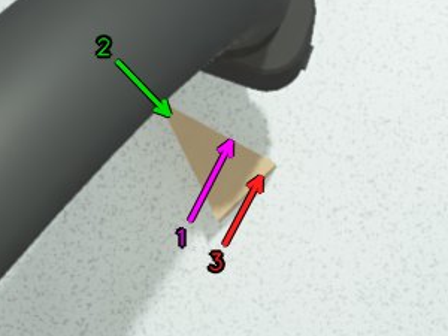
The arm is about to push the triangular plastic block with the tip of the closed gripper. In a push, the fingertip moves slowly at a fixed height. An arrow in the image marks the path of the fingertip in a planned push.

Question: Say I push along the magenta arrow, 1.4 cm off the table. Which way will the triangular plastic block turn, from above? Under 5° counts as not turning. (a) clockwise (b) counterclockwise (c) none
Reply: b
